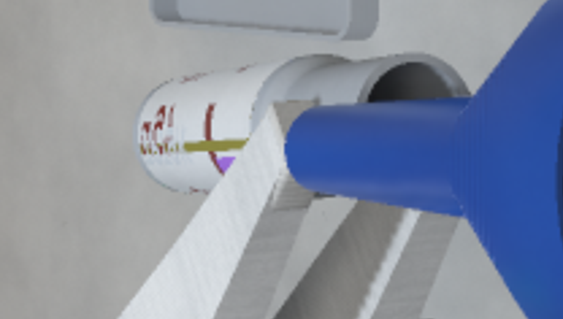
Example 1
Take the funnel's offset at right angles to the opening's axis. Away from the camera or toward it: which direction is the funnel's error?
Toward the camera.
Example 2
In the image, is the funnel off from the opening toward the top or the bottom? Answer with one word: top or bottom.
bottom
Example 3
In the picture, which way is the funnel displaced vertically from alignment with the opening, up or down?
Down
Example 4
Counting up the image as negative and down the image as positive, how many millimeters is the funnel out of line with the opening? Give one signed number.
+3.3 mm
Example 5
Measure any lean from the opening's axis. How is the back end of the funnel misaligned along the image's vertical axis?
Tilted down
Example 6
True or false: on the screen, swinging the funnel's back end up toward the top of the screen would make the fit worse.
False
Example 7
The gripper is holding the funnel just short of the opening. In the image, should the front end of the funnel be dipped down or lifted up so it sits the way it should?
down
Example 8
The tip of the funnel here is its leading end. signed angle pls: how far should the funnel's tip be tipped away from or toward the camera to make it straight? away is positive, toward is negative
+7.4°
